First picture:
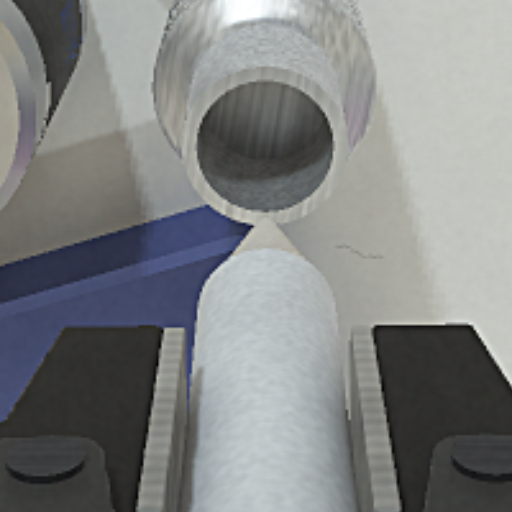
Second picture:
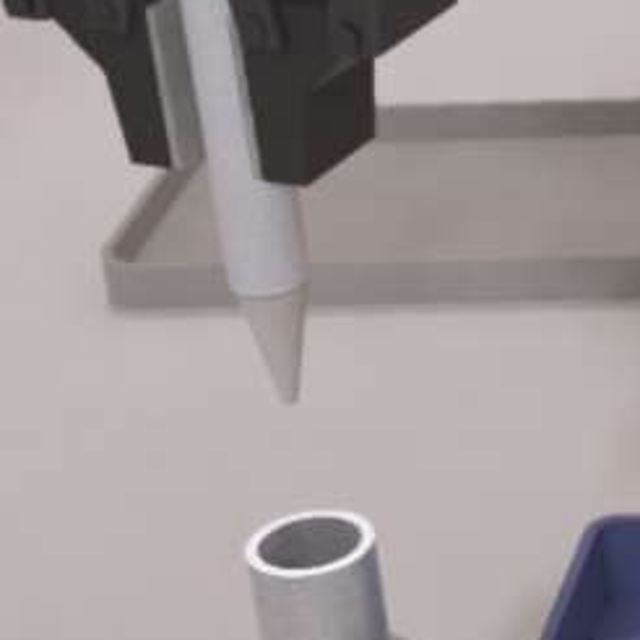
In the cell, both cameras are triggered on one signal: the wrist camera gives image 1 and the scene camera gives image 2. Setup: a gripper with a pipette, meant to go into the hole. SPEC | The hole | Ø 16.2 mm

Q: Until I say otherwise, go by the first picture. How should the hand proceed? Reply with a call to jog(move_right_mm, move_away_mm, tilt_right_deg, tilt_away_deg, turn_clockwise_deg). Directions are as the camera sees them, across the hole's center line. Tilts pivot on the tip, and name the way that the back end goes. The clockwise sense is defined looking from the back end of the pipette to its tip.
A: jog(-0.1, -0.9, 0, 0, 0)
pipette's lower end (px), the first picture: (265, 228)
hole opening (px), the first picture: (264, 147)
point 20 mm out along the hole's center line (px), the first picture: (265, 206)
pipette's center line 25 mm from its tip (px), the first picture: (266, 334)
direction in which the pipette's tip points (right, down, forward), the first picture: [0.00, -0.23, 0.97]
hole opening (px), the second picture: (310, 542)
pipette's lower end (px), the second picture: (290, 402)
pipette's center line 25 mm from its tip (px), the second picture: (265, 251)
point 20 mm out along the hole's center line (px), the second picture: (291, 427)
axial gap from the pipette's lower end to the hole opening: 24 mm
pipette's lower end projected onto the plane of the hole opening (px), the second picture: (312, 539)
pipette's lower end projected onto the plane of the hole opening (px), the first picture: (265, 154)
